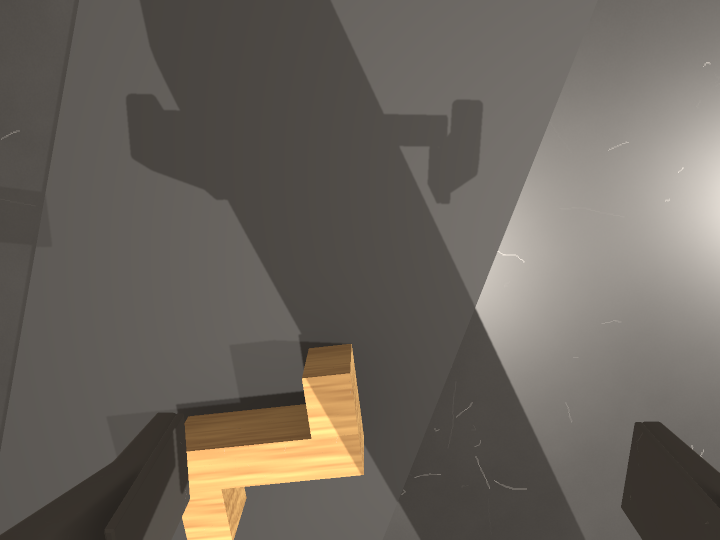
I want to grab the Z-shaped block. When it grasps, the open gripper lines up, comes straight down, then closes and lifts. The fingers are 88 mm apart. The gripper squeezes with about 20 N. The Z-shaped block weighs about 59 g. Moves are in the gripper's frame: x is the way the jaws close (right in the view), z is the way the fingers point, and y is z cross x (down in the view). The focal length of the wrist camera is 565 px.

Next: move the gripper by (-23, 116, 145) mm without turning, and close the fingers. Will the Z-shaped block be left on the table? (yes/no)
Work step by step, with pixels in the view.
Open fingertips: (242, 490) and (417, 493)
Their height above the table: 10 mm
Way in: a finger hits the Z-shaped block at (230, 537).
Answer: yes

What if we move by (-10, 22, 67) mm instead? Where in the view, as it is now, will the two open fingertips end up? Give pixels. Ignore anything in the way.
(221, 396) and (492, 401)

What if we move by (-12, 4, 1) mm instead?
(130, 470) and (563, 478)
